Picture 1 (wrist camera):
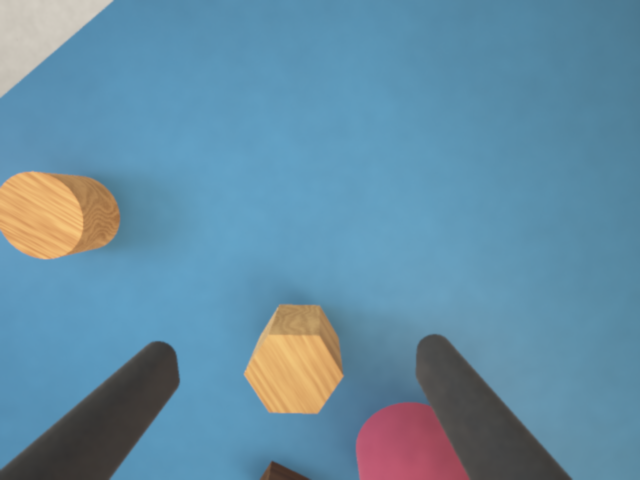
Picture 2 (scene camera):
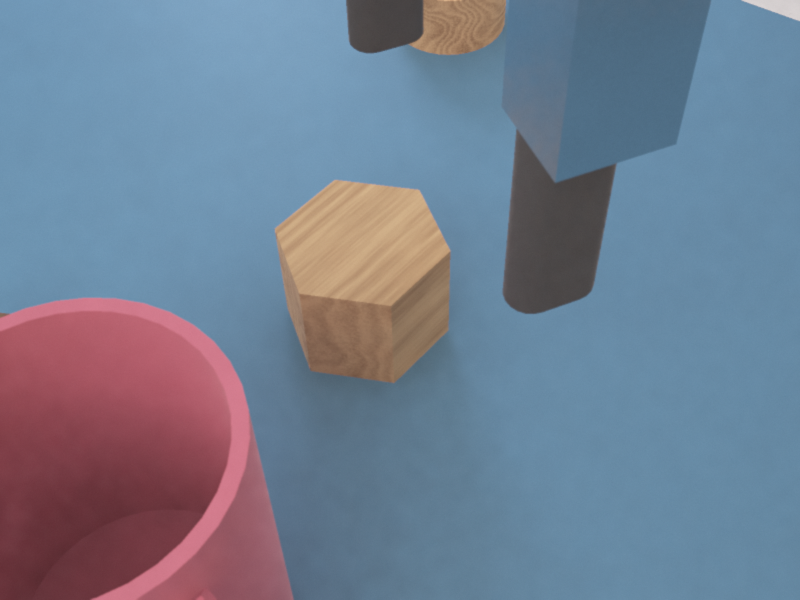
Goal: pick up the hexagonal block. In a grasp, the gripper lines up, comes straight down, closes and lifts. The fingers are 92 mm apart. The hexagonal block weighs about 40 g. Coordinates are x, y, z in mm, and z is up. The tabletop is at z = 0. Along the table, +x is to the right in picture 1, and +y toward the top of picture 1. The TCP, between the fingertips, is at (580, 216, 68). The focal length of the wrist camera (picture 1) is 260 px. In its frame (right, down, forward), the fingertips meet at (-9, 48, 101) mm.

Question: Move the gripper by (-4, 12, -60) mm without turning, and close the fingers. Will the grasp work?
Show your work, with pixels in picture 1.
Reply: Open fingertips: (224, 285) and (374, 281)
Their height above the table: 8 mm
Way in: clear.
Between the pads: nothing. They close 5 mm to the side of it.
Answer: No.

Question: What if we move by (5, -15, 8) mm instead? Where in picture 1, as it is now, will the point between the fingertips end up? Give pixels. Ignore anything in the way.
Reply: (310, 413)

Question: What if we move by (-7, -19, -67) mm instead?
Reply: (295, 325)
